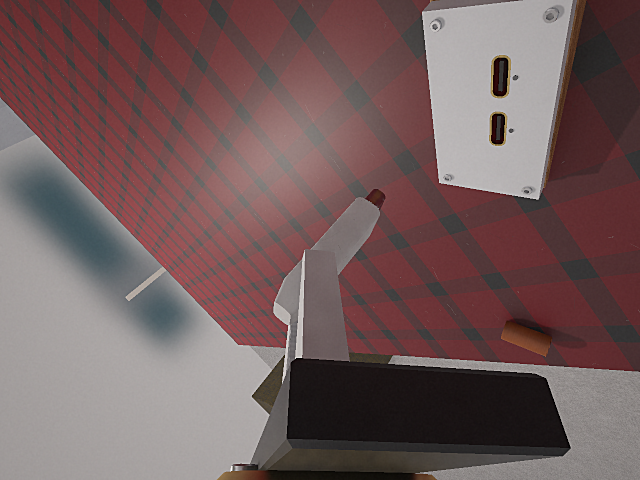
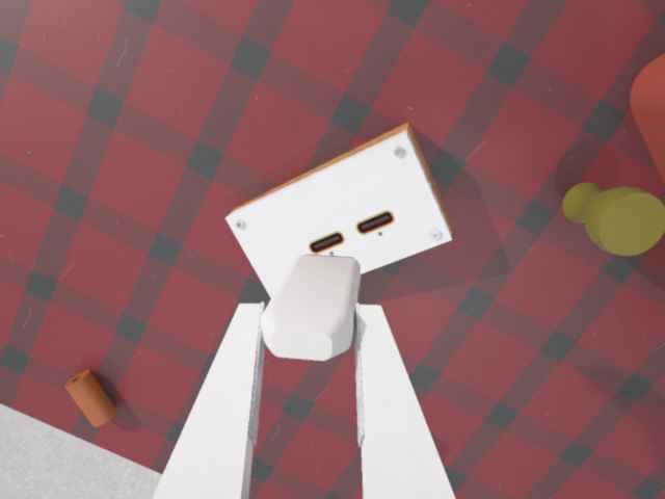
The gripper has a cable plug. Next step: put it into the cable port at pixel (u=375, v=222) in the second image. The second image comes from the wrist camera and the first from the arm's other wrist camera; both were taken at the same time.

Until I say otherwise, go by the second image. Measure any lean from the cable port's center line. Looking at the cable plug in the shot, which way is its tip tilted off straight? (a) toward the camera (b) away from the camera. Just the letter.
b

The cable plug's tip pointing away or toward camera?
away

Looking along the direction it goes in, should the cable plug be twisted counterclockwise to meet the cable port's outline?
Yes.

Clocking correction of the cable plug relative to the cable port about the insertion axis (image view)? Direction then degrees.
CCW 27 deg

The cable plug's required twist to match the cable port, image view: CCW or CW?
CCW

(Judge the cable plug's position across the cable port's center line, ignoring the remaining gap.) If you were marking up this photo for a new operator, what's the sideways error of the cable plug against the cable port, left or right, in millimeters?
Left, 10.6 mm

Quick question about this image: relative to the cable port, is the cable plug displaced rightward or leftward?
It's displaced leftward.

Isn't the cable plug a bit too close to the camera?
Yes

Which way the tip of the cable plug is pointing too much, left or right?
It points too much to the left.

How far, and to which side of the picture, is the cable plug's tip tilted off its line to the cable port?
2° to the left
